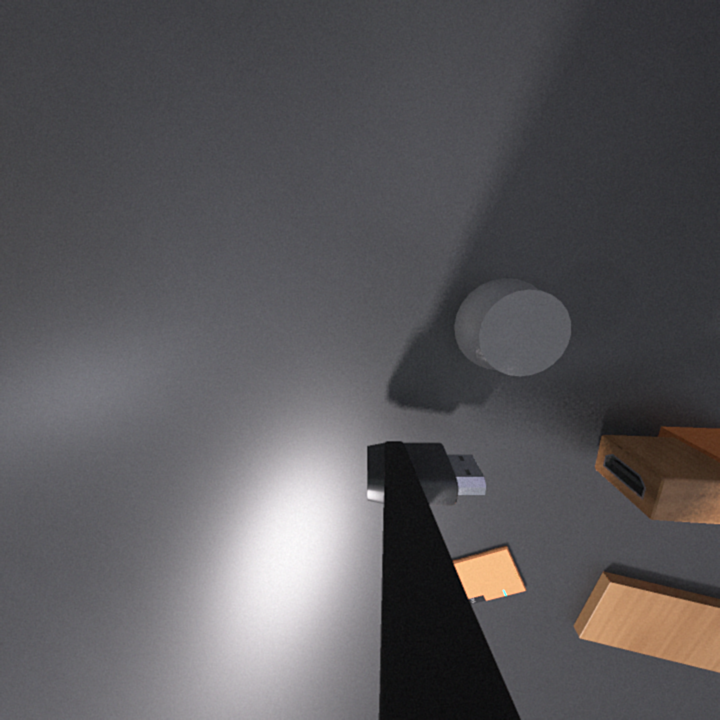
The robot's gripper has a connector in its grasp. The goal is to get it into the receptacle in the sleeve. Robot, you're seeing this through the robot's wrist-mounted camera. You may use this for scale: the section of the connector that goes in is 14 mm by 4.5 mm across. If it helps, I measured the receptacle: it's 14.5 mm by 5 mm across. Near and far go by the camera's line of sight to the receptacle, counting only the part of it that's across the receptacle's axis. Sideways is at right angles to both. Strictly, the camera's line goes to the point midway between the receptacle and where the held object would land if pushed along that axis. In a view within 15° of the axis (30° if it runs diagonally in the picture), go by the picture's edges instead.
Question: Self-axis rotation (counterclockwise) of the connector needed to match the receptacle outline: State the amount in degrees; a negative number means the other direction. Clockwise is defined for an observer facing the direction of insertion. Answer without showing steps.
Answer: 5
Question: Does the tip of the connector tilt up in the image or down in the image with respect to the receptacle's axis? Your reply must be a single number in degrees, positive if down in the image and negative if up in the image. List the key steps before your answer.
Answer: Tip at [477, 471]
30 mm back along its center line: [379, 471]
If it were straight, that would be at [379, 466]
The difference has a component of 5.0 px down in the image
At about 3.46 px/mm, that's 5.0 / 3.46 = 1.4 mm
Its tail end leans asin(1.4 / 30) = 3° that way, so its tip points up in the image
=> -3
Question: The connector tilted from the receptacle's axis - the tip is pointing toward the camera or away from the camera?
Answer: Away
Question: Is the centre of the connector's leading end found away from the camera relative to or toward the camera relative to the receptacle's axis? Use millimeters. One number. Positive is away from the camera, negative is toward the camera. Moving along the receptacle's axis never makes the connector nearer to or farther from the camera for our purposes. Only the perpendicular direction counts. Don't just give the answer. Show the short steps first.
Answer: Tip at [477, 471], receptacle at [623, 472]
Gap along the axis ≈ 43.7 mm
Pushed straight in, it lands at [631, 479]
Its miss has a component of 6.4 px toward the camera
Scale that way ≈ 2.62 px/mm
Offset = 6.4 / 2.62 = 2.4 mm
=> -2.4
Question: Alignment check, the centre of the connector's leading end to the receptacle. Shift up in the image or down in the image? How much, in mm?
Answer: Up, 1.7 mm
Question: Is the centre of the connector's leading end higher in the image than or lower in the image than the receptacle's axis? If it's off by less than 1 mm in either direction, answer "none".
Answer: Lower
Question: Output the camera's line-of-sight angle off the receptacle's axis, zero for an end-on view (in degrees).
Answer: 54°
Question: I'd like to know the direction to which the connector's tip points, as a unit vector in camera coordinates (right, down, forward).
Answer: [1.00, 0.00, 0.00]
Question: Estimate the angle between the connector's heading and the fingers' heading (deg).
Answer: 90°
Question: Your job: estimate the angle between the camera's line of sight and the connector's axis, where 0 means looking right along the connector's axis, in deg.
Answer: 70°
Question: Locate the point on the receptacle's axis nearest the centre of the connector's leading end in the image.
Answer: [474, 465]
